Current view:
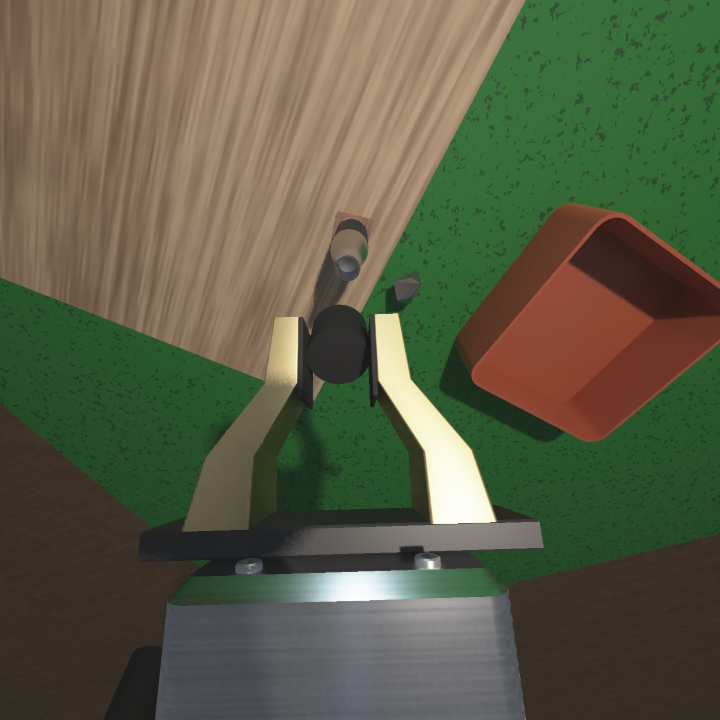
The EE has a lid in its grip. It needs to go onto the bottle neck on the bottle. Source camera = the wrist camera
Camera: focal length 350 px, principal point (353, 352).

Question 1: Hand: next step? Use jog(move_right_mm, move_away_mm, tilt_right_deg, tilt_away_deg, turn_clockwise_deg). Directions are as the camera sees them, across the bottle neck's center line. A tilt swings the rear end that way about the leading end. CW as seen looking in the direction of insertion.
jog(-0.2, 0.0, -2, 2, 0)
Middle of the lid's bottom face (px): (339, 330)
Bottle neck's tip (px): (347, 268)
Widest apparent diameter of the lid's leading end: 54 px
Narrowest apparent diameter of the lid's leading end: 49 px
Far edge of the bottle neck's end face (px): (345, 281)
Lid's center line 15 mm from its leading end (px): (338, 351)
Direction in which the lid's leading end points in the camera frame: [-0.01, -0.46, 0.89]
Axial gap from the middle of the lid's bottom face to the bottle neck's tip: 72.2 mm
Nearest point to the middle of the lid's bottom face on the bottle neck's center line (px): (339, 329)
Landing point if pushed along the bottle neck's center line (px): (347, 268)
